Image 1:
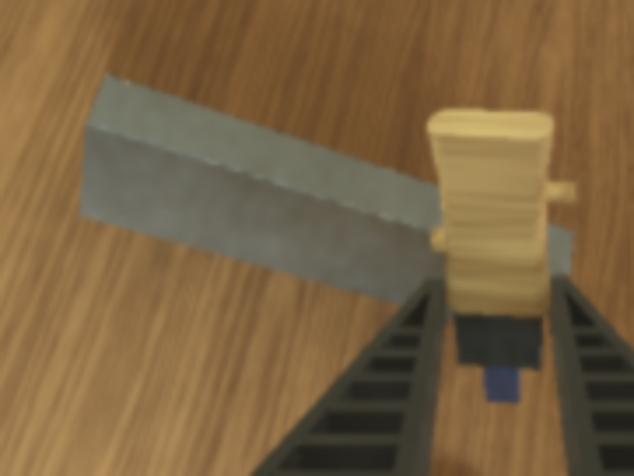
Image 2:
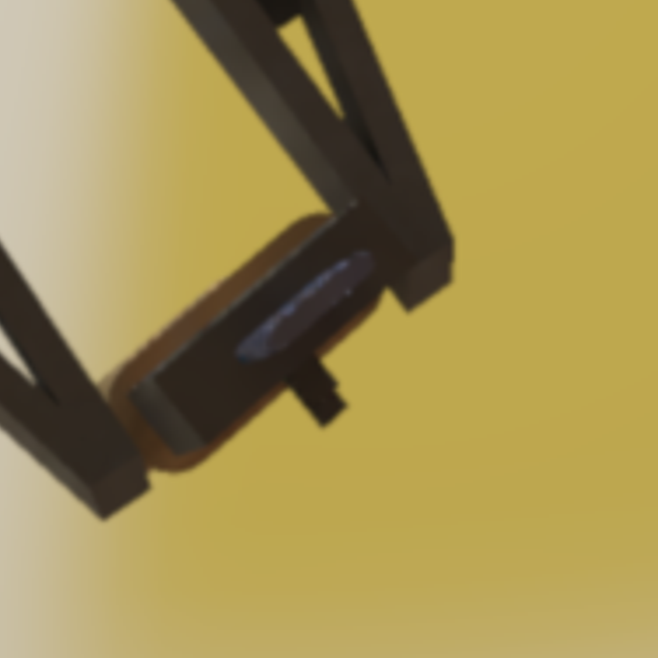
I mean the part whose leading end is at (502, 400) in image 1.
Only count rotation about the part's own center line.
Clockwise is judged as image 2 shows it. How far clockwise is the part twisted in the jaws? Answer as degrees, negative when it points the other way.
-6.7
